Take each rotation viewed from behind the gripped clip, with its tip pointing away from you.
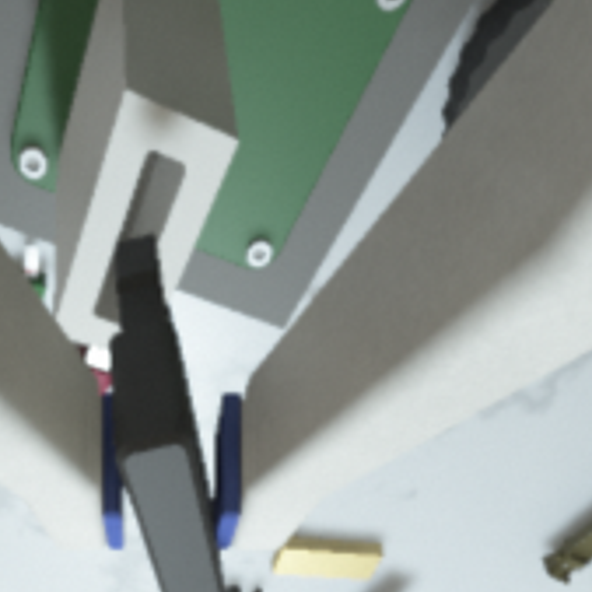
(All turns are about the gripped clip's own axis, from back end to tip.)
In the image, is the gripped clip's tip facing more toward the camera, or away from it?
Away
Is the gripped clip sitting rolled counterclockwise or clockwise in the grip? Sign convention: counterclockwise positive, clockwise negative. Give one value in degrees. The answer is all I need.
12.7
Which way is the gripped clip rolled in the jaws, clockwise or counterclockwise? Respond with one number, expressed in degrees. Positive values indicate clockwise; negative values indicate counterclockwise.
-12.7
